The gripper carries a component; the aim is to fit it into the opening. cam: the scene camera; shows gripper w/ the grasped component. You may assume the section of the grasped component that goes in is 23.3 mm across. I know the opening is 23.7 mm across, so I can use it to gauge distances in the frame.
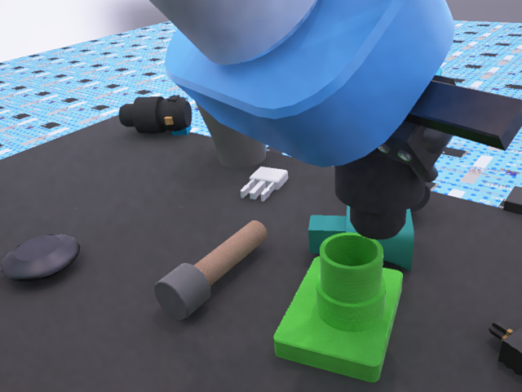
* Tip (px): (377, 227)
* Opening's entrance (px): (351, 249)
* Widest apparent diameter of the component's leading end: 46 px
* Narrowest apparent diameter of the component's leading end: 24 px
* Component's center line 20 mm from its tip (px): (378, 186)
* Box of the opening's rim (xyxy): [324, 235, 378, 266]
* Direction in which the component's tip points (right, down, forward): [0.08, 0.87, 0.48]
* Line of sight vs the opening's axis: 54.5 degrees
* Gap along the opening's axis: 12.0 mm
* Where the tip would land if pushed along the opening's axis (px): (375, 249)
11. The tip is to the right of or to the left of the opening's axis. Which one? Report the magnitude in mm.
10.8 mm right
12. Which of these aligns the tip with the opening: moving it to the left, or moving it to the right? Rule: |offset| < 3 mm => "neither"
Left
